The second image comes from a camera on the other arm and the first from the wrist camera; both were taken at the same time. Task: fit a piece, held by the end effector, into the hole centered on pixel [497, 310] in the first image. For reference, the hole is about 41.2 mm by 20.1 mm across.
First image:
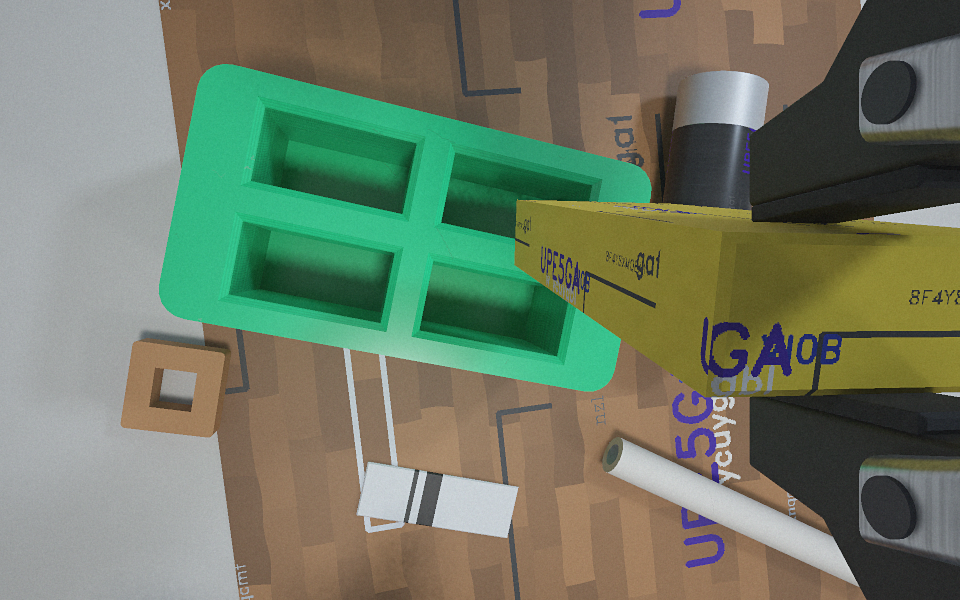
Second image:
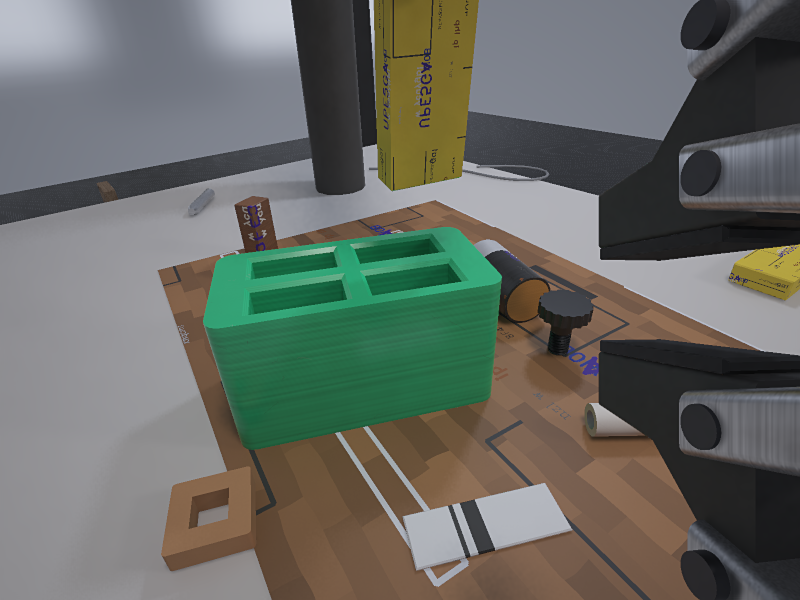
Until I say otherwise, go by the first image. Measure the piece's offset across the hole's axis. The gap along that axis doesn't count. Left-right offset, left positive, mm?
-15 mm

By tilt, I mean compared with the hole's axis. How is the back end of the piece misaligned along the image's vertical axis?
Tilted down

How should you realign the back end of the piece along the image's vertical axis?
Tilt it up

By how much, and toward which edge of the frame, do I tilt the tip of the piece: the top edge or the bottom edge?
8° toward the bottom edge

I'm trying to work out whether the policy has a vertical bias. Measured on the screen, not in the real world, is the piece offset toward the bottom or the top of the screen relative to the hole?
Top

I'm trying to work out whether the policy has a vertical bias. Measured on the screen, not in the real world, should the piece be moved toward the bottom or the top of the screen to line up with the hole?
Bottom

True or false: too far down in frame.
False

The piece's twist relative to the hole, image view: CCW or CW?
CCW
